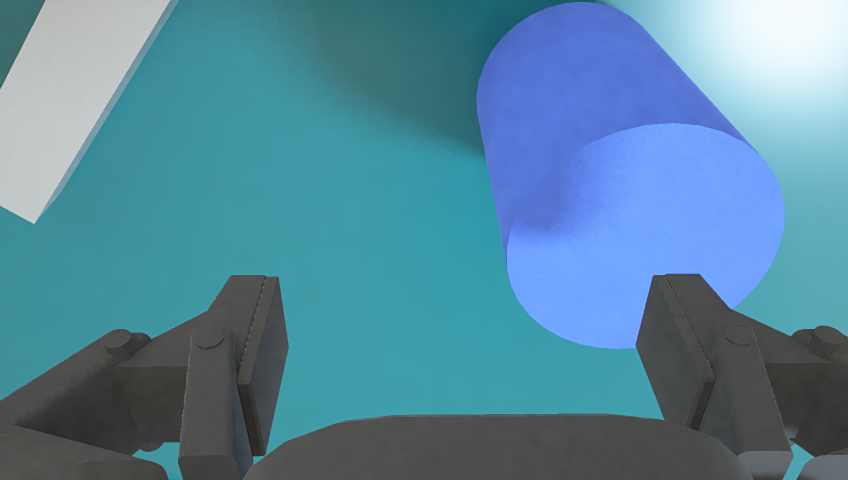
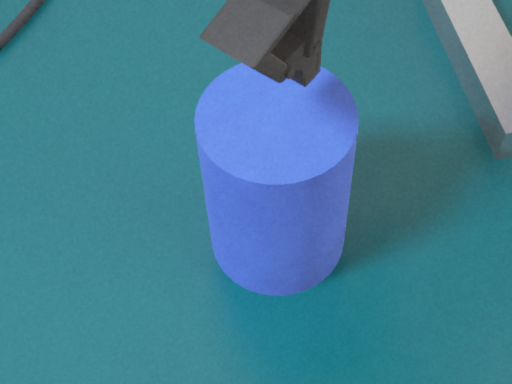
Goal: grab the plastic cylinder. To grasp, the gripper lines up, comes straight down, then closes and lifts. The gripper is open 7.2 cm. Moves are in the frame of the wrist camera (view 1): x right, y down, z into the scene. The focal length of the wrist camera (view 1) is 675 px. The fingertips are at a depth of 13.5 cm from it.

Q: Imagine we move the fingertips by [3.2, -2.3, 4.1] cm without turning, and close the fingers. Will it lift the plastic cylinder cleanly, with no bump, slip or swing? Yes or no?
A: No

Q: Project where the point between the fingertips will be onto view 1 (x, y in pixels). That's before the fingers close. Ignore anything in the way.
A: [576, 205]

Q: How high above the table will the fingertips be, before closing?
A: 7.5 cm
